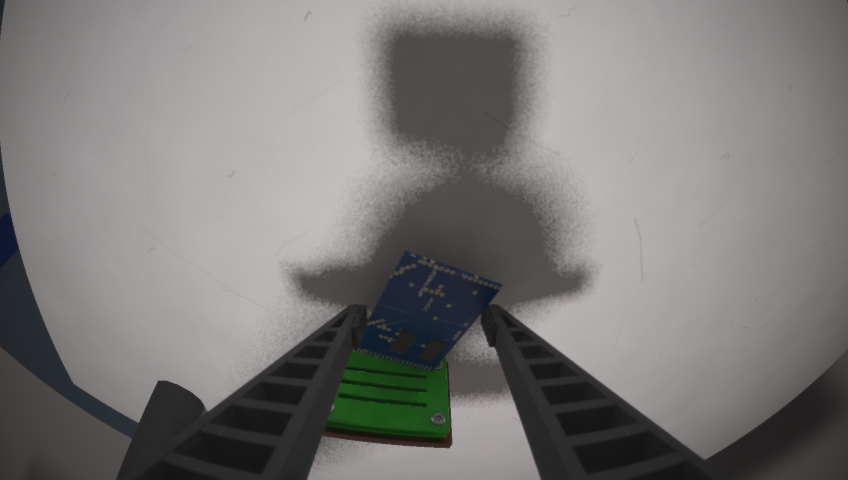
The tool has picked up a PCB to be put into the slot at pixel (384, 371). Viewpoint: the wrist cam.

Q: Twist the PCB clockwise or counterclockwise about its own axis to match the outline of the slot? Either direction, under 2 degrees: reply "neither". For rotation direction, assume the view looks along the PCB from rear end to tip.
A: neither

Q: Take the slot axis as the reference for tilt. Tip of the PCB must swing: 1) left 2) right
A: 2

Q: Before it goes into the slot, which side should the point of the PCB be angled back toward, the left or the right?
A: It should be angled back toward the right.

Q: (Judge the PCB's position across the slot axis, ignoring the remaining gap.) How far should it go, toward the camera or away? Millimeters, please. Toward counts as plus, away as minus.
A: +3.9 mm

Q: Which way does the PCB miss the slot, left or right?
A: right

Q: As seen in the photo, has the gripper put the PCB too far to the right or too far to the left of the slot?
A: It has put it too far to the right.

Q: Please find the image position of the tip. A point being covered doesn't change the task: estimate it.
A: [393, 361]

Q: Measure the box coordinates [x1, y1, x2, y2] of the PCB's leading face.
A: [353, 348, 431, 371]

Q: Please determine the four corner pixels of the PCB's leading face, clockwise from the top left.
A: [353, 348], [431, 369], [431, 371], [353, 351]

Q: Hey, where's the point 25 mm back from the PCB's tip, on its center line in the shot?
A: [413, 331]

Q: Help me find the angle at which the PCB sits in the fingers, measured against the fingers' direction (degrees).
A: 67.0

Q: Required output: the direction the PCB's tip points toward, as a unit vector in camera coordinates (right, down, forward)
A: [-0.41, 0.73, 0.54]

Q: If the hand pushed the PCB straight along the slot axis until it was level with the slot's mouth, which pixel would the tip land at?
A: [392, 366]

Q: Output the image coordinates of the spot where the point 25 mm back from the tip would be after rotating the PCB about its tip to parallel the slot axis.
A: [400, 328]
